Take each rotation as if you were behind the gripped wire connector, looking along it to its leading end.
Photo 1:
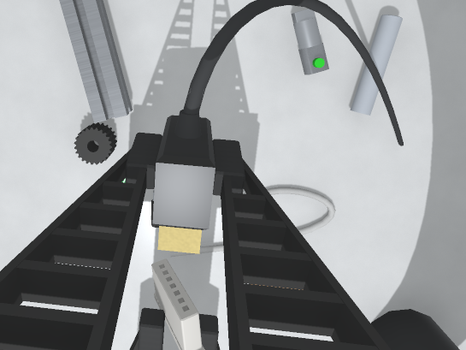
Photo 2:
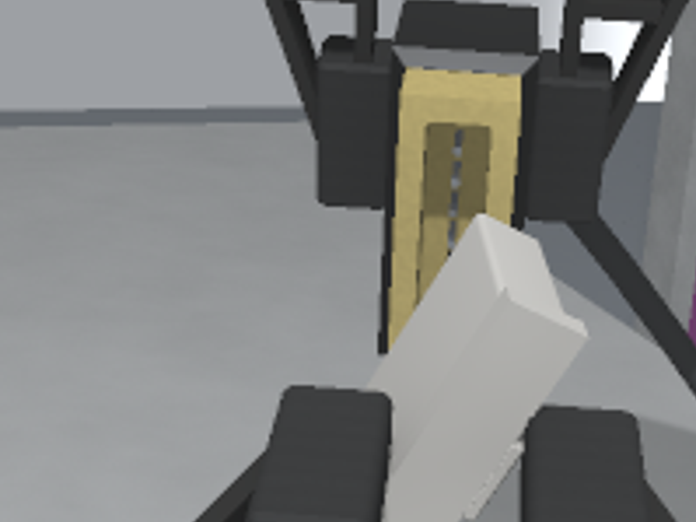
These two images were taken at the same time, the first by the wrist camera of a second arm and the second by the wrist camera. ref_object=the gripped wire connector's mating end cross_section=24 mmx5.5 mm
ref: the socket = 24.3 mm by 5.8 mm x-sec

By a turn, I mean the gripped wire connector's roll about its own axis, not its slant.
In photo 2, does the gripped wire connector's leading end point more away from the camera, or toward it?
away
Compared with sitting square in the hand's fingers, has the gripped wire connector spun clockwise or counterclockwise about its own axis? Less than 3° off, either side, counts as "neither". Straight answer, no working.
clockwise
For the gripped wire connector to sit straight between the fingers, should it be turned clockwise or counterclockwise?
counterclockwise
